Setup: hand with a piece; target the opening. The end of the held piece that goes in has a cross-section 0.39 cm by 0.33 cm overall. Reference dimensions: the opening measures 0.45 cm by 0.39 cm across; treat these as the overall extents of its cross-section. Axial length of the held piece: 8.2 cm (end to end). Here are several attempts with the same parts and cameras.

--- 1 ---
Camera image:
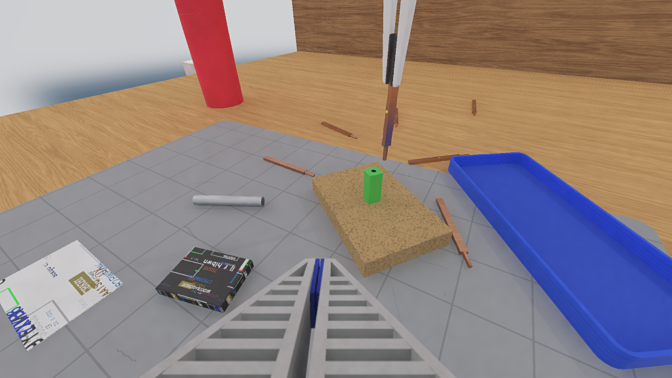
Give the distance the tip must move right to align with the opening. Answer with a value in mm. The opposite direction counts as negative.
-8.1
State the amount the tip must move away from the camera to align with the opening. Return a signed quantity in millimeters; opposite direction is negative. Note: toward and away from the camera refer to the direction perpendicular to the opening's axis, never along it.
-1.5
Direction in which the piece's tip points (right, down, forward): [0.00, 0.80, 0.60]

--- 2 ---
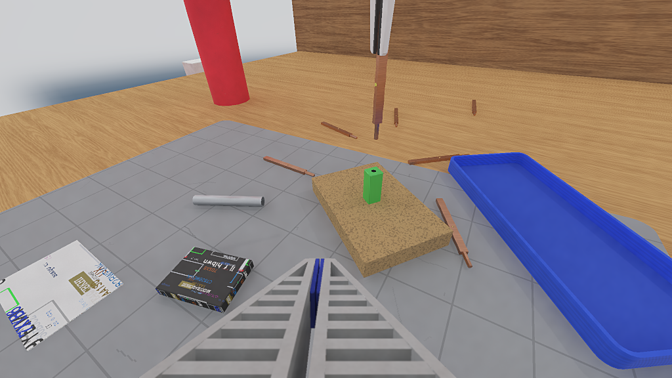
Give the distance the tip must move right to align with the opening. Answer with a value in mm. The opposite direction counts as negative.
0.0
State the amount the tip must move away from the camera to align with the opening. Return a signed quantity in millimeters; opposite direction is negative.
0.0
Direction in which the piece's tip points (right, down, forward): [0.03, 0.80, 0.60]

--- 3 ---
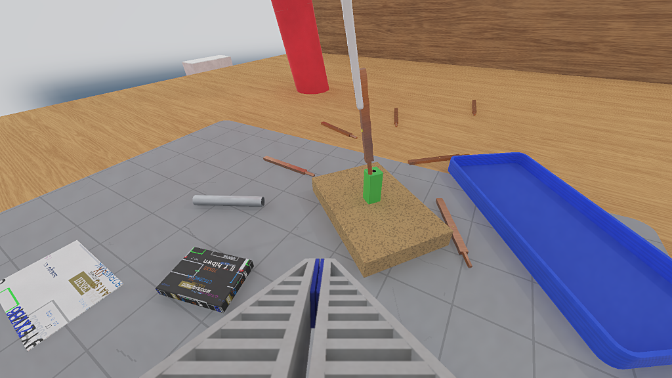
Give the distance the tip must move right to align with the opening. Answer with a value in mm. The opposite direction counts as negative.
+2.5
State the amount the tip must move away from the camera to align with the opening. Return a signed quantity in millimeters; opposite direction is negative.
+7.8
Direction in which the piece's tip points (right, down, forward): [0.16, 0.75, 0.65]

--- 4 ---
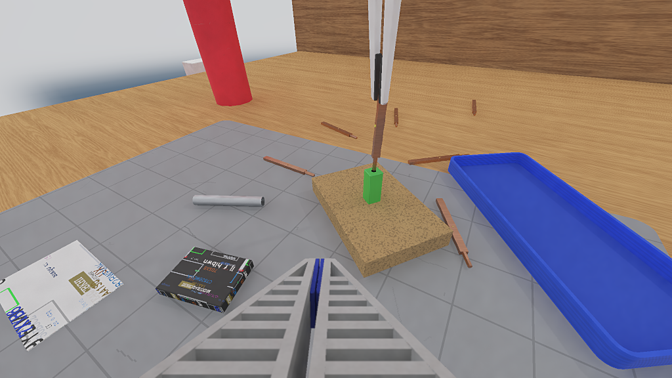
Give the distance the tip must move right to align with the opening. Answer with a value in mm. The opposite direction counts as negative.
-0.4
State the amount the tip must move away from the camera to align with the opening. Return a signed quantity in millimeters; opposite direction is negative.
-1.2
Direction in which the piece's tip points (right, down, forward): [0.00, 0.76, 0.65]

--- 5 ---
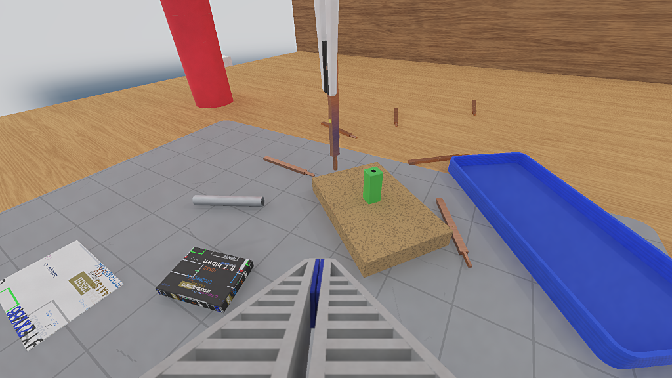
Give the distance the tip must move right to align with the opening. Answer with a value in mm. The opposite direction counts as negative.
+31.6
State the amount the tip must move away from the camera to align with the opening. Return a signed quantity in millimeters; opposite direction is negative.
+13.5
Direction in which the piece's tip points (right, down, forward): [0.03, 0.80, 0.60]

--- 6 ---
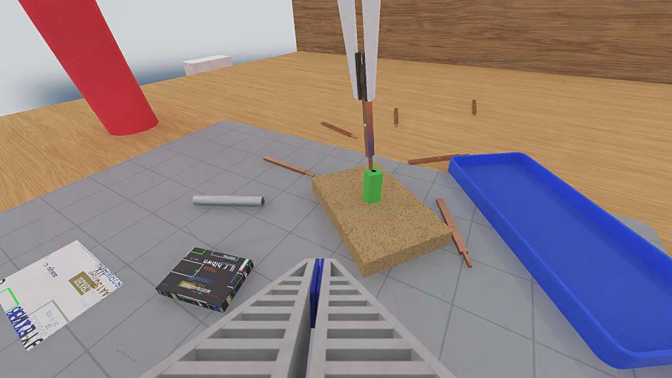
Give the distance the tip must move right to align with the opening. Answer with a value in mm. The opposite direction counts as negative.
+2.5
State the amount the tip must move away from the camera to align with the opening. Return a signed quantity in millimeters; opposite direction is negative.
+1.5
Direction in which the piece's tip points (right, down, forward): [0.13, 0.78, 0.62]

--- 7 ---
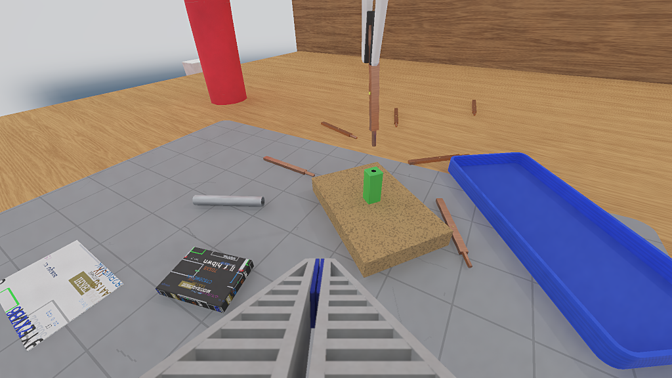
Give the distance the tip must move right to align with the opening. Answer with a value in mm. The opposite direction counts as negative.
+1.1
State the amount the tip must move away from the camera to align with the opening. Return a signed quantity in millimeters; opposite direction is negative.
-1.2
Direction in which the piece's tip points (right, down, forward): [0.08, 0.85, 0.52]

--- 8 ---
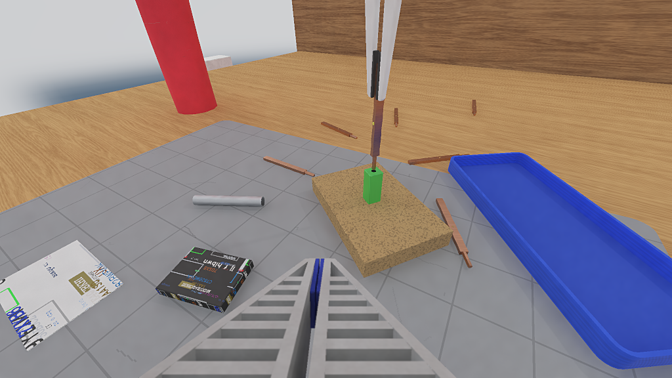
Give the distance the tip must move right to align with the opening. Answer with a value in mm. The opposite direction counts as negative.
0.0
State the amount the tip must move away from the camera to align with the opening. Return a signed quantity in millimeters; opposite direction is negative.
-0.1
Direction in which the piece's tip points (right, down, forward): [0.02, 0.80, 0.60]
